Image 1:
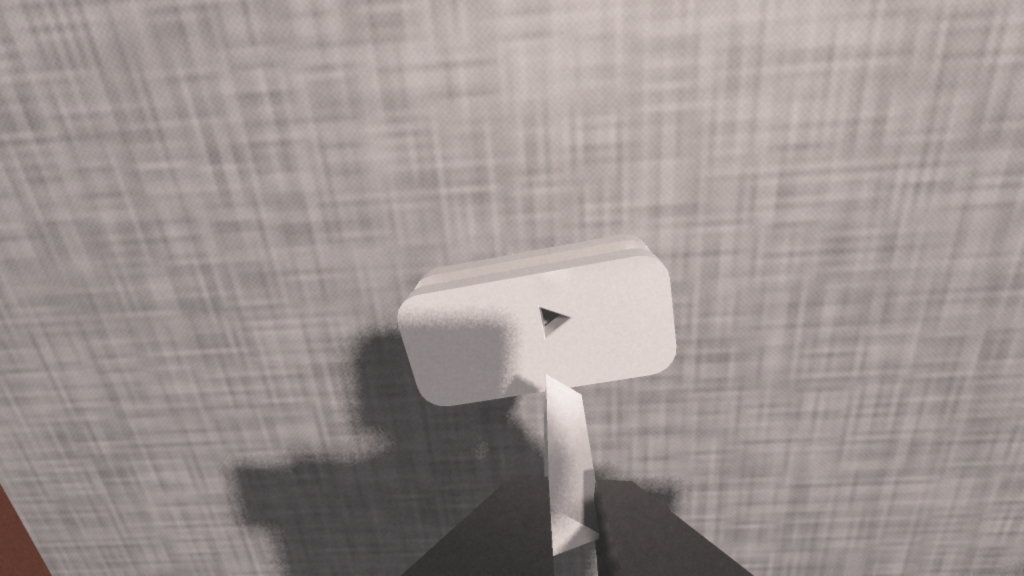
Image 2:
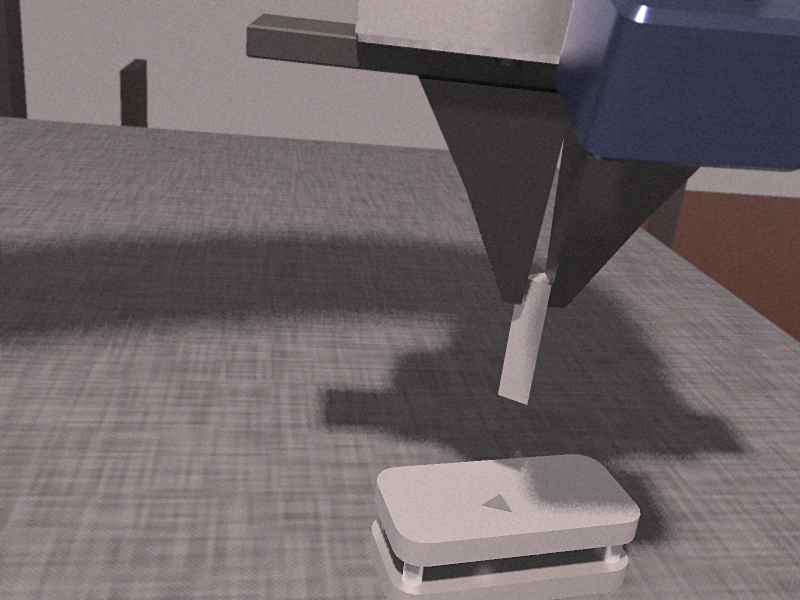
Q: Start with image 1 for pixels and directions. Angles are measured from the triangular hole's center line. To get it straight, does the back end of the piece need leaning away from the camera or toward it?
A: Away from the camera

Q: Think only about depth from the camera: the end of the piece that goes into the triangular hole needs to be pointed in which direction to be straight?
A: Toward the camera

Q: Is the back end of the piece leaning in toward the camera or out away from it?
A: toward

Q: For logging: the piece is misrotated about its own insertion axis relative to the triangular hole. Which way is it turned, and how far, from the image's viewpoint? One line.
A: clockwise 13 degrees

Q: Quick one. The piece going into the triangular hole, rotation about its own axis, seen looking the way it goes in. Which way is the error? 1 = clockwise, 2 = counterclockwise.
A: 1

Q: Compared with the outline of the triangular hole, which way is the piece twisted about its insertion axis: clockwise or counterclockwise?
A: It's twisted clockwise.

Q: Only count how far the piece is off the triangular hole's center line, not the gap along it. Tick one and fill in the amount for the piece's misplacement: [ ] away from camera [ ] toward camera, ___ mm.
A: Away from camera, 1 mm

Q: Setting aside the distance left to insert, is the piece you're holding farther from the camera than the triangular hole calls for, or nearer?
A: Farther
